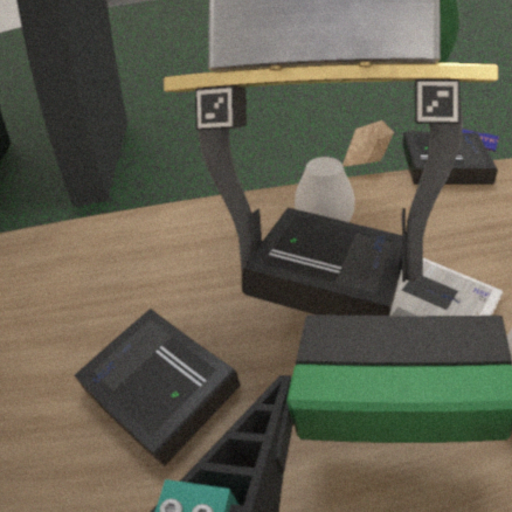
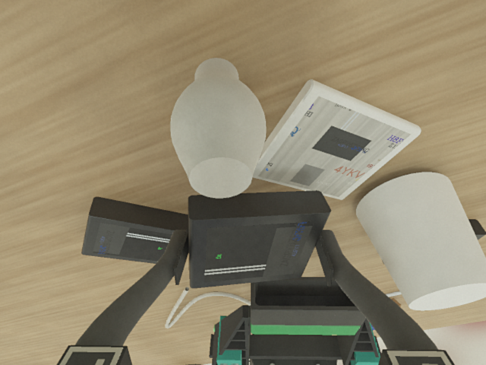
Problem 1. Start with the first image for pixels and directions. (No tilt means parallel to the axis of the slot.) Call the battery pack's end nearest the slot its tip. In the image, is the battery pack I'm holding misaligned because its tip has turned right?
No
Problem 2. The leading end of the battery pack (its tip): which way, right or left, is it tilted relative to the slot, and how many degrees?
Left, 8°
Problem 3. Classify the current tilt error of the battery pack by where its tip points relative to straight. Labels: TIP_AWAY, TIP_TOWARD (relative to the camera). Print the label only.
TIP_TOWARD
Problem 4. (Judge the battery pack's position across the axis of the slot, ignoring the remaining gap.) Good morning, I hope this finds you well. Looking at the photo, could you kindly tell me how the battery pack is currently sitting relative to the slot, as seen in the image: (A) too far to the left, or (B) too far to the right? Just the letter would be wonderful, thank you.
A
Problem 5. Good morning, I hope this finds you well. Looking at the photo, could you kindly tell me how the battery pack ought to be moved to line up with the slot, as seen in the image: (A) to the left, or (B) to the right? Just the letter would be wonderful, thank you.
B
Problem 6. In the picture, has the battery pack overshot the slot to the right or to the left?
It has overshot to the left.
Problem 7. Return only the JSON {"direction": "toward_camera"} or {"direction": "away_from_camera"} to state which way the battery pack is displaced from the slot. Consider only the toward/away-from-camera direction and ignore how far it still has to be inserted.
{"direction": "away_from_camera"}
